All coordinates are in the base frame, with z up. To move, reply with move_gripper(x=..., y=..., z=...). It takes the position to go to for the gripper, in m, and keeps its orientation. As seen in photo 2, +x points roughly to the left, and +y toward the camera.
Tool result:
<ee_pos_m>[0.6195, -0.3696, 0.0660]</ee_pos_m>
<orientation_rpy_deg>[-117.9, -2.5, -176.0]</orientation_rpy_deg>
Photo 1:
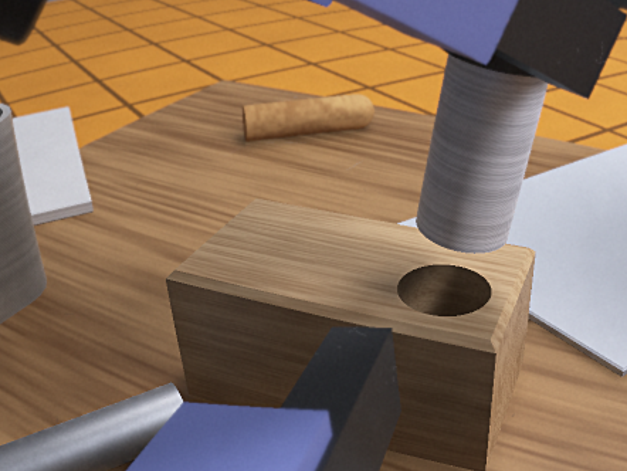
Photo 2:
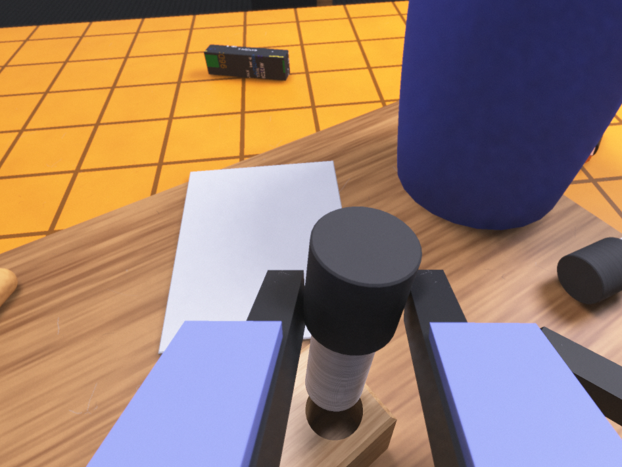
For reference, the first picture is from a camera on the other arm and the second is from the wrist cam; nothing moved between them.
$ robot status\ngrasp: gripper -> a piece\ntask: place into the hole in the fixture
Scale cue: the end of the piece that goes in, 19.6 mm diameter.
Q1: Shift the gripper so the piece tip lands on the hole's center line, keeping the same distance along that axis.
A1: move_gripper(x=0.6191, y=-0.3658, z=0.0660)
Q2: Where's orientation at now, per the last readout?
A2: [-117.9, -2.5, -176.0]
